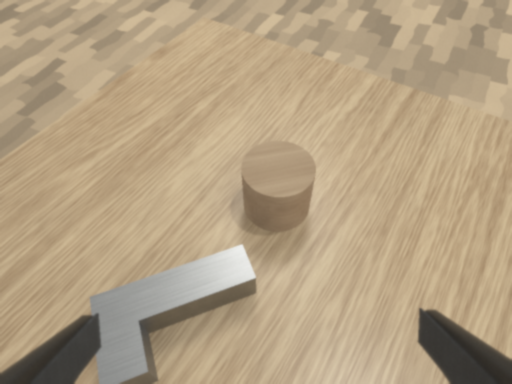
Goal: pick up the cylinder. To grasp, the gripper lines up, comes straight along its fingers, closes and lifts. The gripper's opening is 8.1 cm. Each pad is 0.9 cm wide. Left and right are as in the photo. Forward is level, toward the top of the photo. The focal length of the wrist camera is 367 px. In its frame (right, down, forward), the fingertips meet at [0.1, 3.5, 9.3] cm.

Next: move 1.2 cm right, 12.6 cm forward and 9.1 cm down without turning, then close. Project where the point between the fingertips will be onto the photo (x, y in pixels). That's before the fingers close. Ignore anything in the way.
[277, 176]

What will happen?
It's held firmly, and lifts cleanly.

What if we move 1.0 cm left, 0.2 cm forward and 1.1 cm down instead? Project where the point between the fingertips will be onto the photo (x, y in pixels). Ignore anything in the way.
[225, 332]

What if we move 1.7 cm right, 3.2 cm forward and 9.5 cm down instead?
[292, 321]

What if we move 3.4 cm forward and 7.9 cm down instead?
[259, 307]
